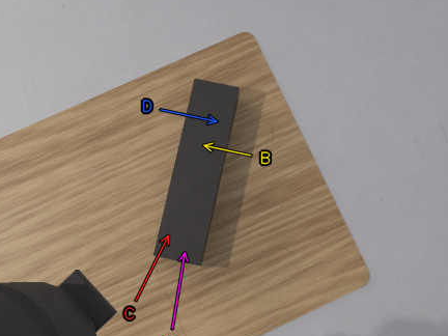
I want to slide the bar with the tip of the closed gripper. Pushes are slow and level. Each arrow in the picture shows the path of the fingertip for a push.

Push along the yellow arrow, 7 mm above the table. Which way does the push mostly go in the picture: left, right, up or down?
left

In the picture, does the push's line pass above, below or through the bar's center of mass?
Above it

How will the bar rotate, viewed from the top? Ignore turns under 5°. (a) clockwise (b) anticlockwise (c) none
b
